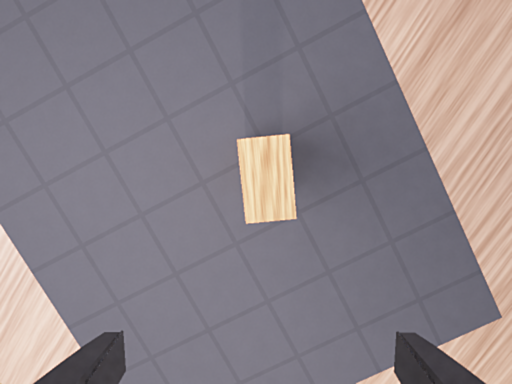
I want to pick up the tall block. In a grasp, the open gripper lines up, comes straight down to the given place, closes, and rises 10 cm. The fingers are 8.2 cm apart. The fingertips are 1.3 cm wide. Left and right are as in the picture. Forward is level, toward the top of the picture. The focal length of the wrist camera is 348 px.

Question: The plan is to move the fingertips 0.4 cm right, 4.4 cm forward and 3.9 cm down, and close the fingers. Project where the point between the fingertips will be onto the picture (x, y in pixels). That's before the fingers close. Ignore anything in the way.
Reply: (270, 188)

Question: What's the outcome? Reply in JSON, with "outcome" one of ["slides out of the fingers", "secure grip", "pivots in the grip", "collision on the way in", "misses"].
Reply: {"outcome": "misses"}

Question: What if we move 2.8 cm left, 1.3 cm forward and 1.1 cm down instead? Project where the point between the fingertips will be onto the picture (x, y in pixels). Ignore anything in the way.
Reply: (173, 294)

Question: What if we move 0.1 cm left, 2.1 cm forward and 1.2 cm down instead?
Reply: (257, 272)

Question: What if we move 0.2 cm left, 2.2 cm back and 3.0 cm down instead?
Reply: (254, 355)

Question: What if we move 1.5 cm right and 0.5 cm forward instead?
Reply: (309, 335)
